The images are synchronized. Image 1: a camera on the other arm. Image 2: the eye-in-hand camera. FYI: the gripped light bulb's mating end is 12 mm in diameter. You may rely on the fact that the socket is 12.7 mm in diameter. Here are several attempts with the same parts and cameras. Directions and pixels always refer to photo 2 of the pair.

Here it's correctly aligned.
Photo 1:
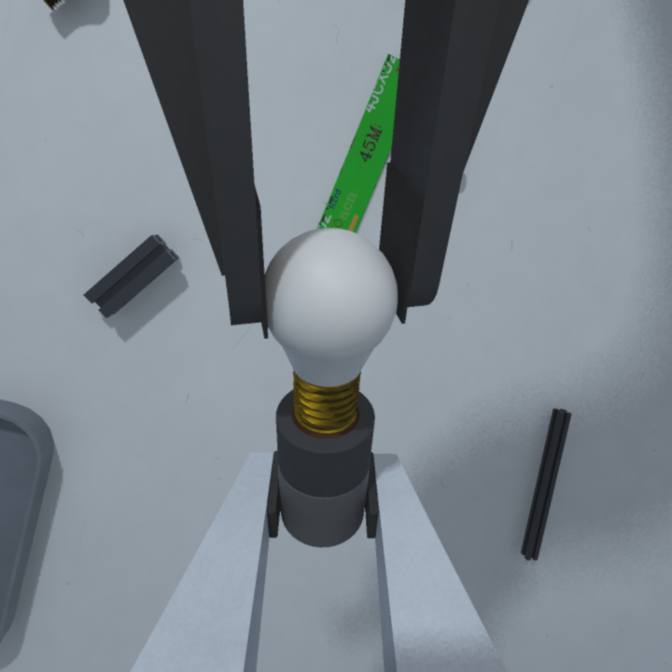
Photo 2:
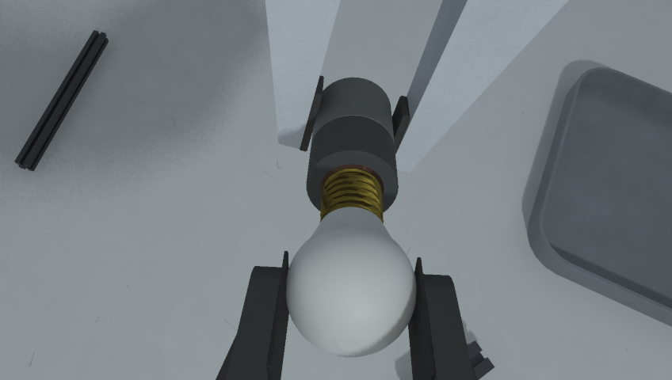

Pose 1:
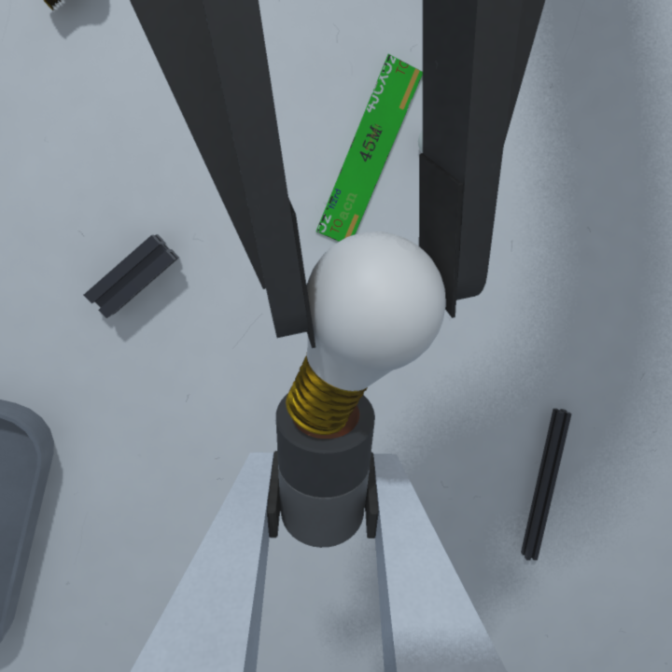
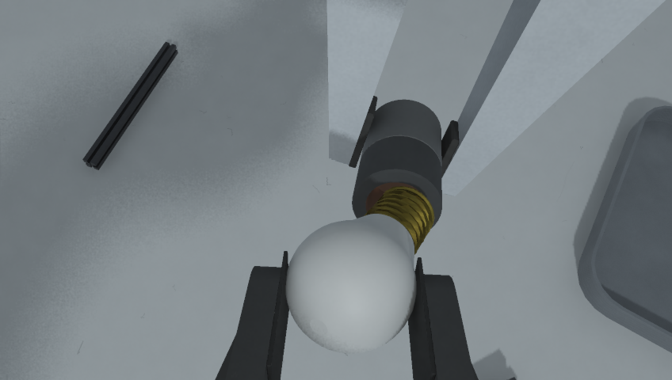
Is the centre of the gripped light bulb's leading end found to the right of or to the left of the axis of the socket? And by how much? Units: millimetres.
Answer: right, 2 mm
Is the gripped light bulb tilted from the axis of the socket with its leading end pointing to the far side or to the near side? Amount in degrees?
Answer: far side, 7 degrees
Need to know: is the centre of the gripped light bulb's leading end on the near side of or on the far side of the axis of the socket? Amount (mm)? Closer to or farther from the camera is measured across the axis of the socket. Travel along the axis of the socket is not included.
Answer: near side, 1 mm
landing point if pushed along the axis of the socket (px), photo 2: [407, 203]

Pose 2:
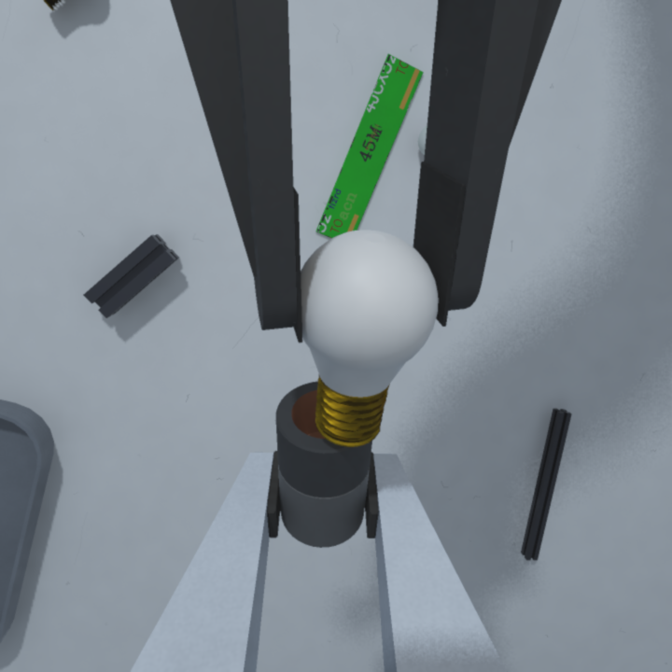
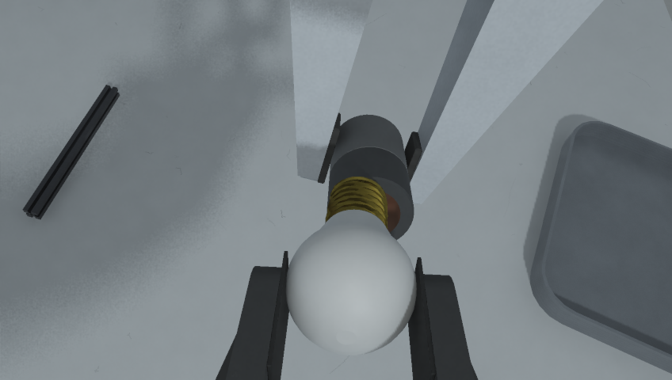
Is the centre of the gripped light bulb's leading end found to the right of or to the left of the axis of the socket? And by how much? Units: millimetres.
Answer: left, 2 mm
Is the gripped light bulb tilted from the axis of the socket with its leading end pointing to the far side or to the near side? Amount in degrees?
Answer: 0 degrees
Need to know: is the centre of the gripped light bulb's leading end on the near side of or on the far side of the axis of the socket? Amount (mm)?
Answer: near side, 5 mm
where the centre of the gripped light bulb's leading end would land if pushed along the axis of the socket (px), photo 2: [358, 194]

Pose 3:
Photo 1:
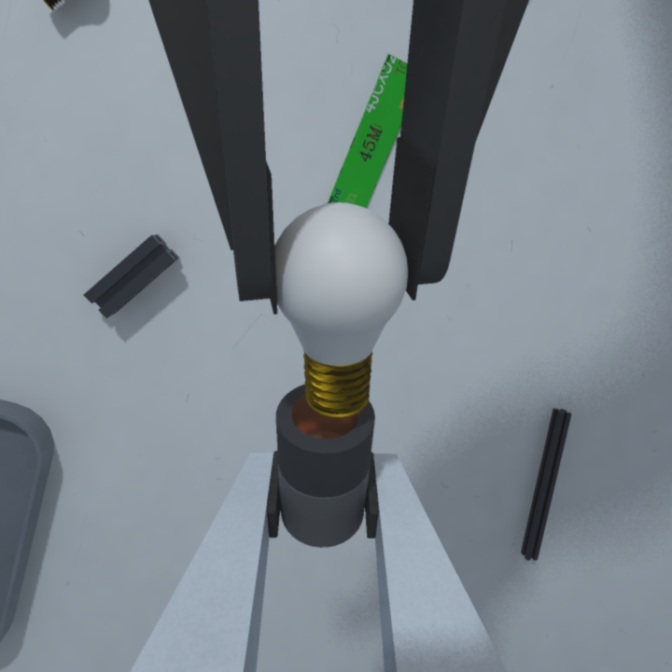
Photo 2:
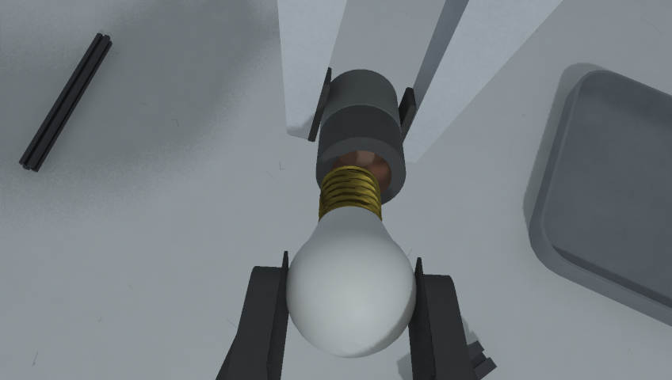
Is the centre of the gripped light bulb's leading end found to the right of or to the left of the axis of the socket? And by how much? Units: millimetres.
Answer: left, 2 mm
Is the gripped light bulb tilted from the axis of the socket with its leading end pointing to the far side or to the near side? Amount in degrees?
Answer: near side, 3 degrees
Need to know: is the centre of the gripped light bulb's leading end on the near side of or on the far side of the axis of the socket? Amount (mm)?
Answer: 0 mm
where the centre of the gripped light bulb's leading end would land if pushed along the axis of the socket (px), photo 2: [350, 175]
